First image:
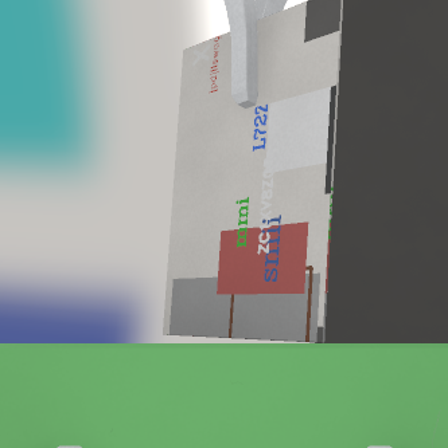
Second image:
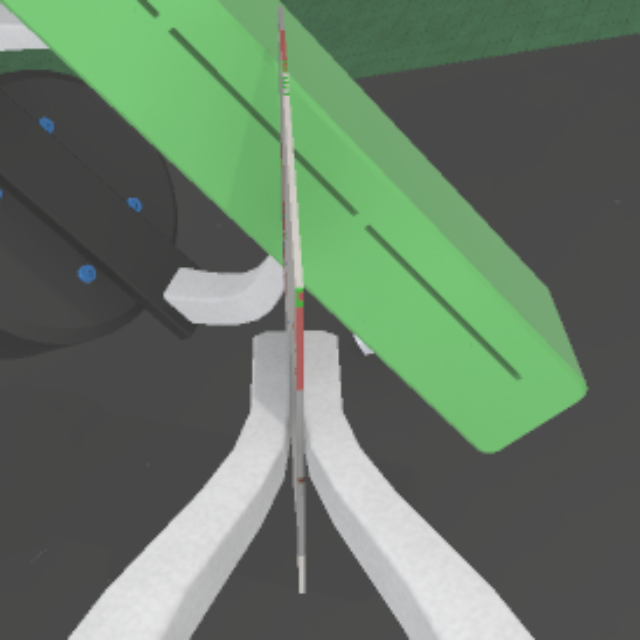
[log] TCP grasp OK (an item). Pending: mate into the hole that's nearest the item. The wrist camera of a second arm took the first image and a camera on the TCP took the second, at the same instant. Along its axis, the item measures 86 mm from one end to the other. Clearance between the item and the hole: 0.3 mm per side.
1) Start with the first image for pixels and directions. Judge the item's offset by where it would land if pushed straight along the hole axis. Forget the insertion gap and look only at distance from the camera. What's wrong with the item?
Too far from the camera.
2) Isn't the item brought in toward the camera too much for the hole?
No
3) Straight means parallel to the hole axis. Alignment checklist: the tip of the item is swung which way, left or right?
left
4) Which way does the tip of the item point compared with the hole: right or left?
Left
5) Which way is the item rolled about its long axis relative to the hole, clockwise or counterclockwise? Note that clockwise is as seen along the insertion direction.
Clockwise
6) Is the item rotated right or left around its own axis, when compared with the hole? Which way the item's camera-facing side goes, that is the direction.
Left
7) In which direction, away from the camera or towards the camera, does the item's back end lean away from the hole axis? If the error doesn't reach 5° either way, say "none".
none
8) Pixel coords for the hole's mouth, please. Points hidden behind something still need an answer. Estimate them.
[224, 345]
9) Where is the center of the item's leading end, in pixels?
[234, 338]
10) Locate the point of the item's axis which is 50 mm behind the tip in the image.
[246, 151]
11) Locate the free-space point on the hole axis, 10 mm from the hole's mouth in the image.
[224, 306]
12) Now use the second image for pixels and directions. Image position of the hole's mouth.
[267, 126]
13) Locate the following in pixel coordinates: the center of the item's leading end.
[282, 133]
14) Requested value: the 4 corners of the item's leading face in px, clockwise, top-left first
[278, 12], [283, 12], [286, 240], [282, 240]
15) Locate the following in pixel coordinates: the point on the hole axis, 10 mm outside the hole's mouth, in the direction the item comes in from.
[266, 148]
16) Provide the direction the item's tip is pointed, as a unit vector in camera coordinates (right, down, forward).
[-0.02, -0.53, 0.85]
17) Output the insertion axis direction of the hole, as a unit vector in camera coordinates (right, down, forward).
[0.01, -0.48, 0.88]
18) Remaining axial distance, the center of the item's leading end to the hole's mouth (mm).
1.8 mm
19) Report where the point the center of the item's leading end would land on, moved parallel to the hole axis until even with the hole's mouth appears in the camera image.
[282, 130]
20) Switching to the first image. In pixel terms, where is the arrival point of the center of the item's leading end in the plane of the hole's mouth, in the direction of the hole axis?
[234, 345]
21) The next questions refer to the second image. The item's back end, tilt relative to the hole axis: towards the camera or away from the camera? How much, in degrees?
Away, 3.4°
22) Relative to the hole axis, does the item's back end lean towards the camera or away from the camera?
Away
